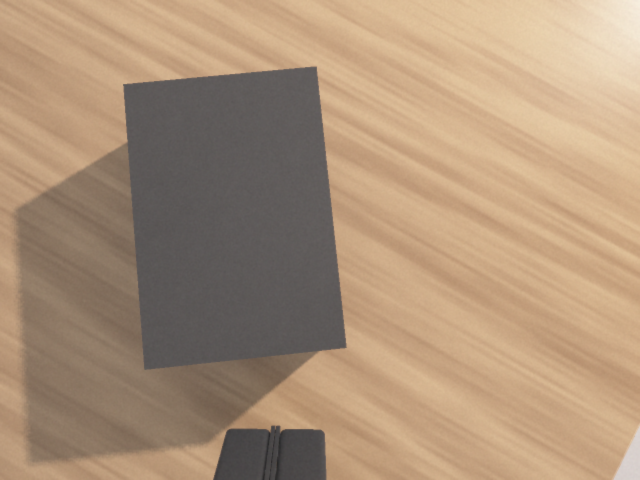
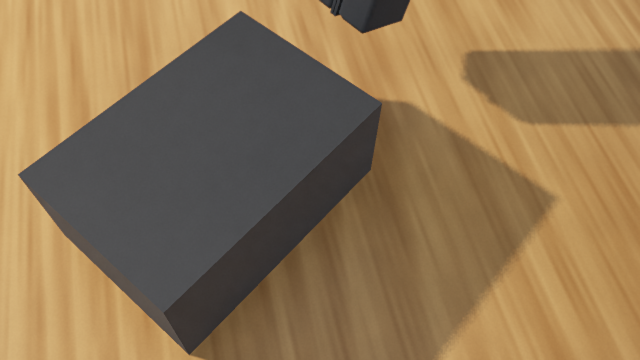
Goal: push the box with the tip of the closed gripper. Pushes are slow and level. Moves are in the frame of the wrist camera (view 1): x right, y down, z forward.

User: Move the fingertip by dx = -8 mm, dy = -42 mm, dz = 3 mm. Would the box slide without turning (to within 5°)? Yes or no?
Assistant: Yes

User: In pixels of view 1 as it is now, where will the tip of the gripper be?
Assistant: (252, 320)

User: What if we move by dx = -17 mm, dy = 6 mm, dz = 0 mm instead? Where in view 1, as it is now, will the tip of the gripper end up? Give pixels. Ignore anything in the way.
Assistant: (221, 476)
